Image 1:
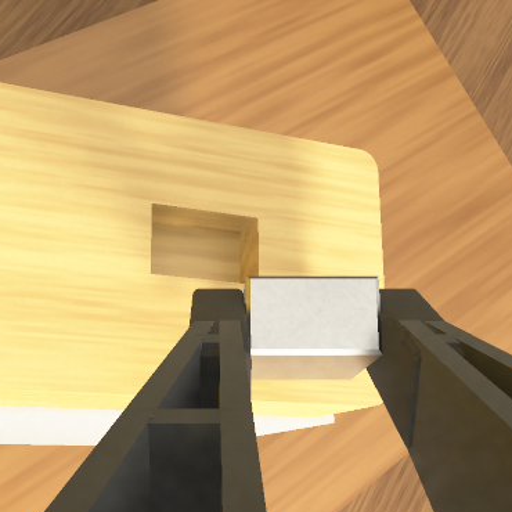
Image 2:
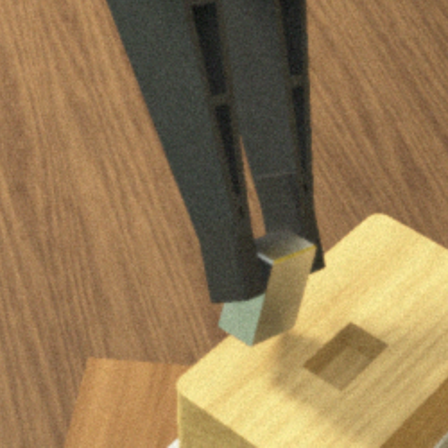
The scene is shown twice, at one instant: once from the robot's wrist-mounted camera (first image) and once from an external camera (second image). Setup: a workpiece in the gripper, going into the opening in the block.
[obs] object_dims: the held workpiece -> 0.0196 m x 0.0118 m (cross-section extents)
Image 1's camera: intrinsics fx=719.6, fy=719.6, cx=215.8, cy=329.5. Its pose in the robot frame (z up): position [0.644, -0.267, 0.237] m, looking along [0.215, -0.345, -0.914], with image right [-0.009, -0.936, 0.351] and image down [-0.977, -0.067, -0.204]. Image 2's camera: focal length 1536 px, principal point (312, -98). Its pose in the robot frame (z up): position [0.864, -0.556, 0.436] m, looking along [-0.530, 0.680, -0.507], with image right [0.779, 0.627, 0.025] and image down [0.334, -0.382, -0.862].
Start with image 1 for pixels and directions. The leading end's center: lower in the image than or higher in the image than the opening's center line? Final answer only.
lower
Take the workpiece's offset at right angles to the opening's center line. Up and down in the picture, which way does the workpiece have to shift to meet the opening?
Up
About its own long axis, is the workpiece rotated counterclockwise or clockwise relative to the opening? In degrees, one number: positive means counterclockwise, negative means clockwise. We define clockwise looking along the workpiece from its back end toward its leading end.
0.0
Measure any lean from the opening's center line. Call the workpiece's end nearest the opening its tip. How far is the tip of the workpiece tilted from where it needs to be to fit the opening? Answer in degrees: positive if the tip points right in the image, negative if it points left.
+20.6°
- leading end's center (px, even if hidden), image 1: (294, 347)
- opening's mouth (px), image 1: (206, 244)
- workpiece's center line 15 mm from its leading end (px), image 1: (304, 330)
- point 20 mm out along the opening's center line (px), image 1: (247, 206)
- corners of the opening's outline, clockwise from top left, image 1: (151, 202), (258, 217), (259, 285), (150, 273)
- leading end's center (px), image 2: (256, 328)
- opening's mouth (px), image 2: (346, 355)
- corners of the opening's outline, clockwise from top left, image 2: (301, 366), (350, 321), (389, 345), (341, 391)
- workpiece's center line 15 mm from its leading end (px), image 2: (269, 280)
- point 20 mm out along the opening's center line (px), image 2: (348, 302)
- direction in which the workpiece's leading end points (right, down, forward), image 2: [-0.24, 0.94, 0.24]
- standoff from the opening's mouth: 0.0077 m
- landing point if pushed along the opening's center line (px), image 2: (256, 348)
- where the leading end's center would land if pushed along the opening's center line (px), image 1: (276, 355)
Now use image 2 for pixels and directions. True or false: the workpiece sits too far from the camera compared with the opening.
True
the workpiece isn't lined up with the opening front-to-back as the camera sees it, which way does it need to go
forward, toward the camera
